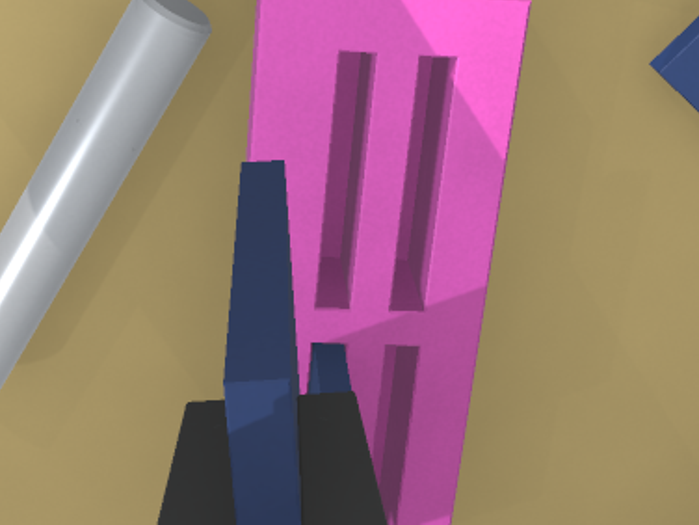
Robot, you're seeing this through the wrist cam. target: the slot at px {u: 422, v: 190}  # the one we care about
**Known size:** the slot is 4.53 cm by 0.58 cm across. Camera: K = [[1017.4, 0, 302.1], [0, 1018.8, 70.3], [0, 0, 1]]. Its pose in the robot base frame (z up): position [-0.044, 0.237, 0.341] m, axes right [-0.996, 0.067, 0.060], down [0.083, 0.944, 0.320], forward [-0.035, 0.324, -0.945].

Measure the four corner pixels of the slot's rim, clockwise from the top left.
[420, 56], [457, 58], [424, 312], [390, 311]
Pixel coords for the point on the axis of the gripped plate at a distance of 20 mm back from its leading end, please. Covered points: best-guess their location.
[275, 429]
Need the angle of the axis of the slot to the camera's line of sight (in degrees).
27°
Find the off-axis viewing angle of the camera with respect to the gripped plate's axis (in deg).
31°
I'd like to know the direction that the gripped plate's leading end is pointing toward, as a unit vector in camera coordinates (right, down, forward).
[-0.03, -0.29, 0.96]
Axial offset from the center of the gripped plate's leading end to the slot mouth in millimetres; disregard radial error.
39.8 mm
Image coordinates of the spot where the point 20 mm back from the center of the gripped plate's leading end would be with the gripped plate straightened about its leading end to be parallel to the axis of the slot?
[281, 435]
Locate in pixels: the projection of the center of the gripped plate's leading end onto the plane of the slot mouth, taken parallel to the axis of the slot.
[266, 189]
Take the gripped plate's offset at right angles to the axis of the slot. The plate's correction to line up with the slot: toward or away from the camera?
Away
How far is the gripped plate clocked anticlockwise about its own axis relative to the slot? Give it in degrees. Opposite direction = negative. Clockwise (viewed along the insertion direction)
8
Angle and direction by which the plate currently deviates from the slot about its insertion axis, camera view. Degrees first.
8° counterclockwise
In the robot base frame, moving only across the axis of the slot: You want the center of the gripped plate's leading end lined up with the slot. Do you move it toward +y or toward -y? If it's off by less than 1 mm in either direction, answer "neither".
+y
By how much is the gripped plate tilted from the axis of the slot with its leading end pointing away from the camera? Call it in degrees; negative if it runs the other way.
2
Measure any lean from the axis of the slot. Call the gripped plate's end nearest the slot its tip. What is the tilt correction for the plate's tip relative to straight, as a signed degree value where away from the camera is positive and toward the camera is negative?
-2°
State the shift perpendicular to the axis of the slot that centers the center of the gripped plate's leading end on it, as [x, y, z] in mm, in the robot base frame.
[-25.2, 2.5, 0.0]
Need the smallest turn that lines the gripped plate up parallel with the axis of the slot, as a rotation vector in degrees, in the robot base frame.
[-2, -2, 0]
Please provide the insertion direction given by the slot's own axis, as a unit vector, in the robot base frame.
[0.00, 0.00, -1.00]
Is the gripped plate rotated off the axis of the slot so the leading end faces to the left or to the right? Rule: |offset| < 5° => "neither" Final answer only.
neither
